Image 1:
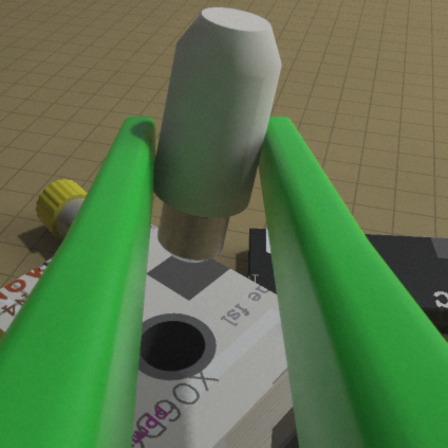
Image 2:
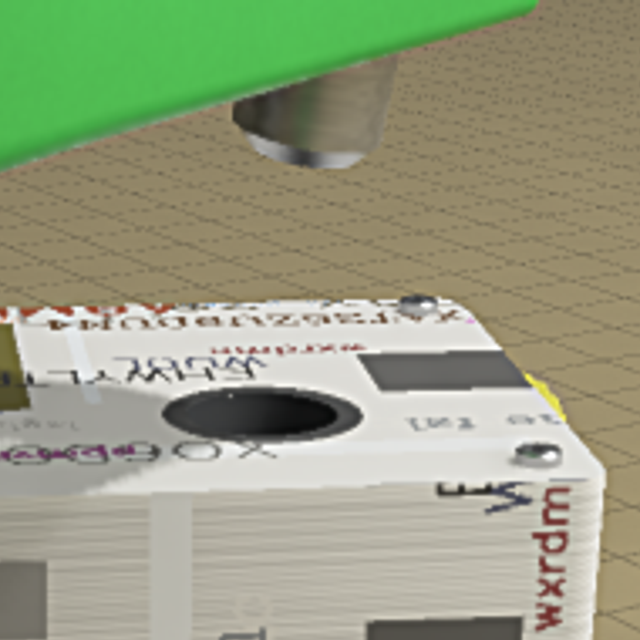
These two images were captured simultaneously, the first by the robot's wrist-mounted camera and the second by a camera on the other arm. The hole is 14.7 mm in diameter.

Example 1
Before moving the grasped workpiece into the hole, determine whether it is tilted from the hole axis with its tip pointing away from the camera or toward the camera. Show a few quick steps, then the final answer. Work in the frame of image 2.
Tip at (301, 151)
10 mm back along its center line: (323, 43)
If it were straight, that would be at (305, 40)
The difference has a component of 1.3 px toward the camera
At about 1.73 px/mm, that's 1.3 / 1.73 = 0.8 mm
Its upper end leans asin(0.8 / 10) = 5° that way, so its tip points away from the camera
Answer: away
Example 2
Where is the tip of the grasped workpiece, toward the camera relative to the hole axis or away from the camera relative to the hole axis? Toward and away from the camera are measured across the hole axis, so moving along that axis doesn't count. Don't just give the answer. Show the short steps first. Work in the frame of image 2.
Image 2: tip at (301, 151), hole at (262, 414)
Image 1: tip at (188, 247), hole at (172, 345)
Let g be the gap along the axis, d the offset away from image 2's camera, and s the offset to the right in image 2
s ≈ 3.1 mm
In image 2 it looks 24.0 mm out along the axis: 0.96 g + 0.28 d = 24.0
In image 1 it looks 3.6 mm across the axis (right is positive): -0.61 d + 0.79 s = 3.6
Solving: g = 25.6 mm, d = -1.9 mm
Answer: toward
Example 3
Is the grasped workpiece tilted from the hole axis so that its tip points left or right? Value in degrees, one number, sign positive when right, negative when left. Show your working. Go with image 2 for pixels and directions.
Tip at (301, 151)
10 mm back along its center line: (323, 43)
If it were straight, that would be at (305, 40)
The difference has a component of 18.2 px right
At about 11.09 px/mm, that's 18.2 / 11.09 = 1.6 mm
Its upper end leans asin(1.6 / 10) = 9° that way, so its tip points left
Answer: -9
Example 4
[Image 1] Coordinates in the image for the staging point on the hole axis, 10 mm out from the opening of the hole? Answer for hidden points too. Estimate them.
(171, 308)
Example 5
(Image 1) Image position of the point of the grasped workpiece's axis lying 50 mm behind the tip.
(235, 21)
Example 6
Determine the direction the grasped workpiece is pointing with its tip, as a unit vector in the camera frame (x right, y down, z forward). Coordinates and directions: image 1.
[-0.18, 0.93, 0.32]
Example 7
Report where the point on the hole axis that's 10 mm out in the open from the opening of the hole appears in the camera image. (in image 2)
(264, 312)
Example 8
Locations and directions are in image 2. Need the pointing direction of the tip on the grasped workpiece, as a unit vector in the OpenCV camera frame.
[-0.16, 0.86, 0.49]
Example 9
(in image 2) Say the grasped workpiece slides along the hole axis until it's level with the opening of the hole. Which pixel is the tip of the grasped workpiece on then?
(294, 420)
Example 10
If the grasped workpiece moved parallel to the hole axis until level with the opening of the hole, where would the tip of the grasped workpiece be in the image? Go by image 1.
(188, 343)
